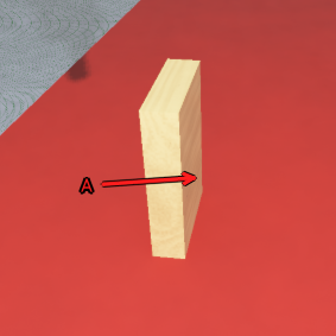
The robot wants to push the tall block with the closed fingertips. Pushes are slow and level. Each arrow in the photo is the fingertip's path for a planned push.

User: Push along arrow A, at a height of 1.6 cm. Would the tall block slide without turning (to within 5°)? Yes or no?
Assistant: No
